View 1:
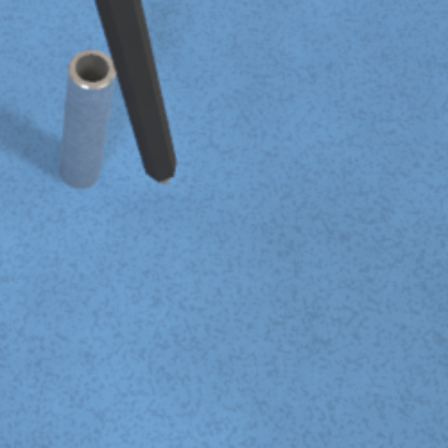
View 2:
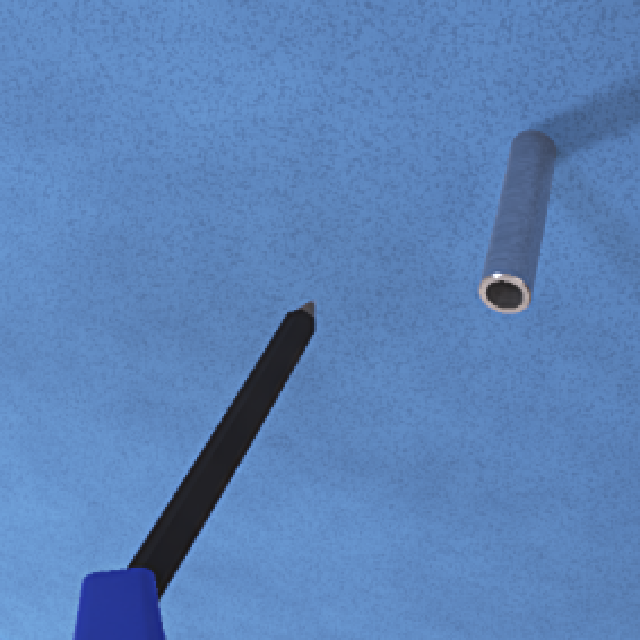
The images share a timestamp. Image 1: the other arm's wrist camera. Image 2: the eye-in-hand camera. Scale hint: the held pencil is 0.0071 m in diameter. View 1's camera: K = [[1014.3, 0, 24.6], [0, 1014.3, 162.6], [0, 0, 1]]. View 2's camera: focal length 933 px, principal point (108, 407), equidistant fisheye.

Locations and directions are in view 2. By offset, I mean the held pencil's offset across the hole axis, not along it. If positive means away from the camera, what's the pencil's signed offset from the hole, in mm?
+9.9 mm

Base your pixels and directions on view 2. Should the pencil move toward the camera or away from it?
toward

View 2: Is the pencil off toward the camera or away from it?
away

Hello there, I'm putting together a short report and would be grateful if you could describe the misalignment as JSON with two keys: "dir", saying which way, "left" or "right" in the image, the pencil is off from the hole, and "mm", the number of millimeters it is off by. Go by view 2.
{"dir": "left", "mm": 39.2}

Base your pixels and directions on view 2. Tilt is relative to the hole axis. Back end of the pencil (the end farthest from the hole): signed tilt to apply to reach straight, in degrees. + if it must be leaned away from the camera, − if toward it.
14°

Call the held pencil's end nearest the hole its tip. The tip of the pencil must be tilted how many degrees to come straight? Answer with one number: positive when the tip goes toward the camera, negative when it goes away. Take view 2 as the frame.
+14°

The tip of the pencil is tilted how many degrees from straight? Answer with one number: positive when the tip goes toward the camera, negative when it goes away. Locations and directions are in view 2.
-14°
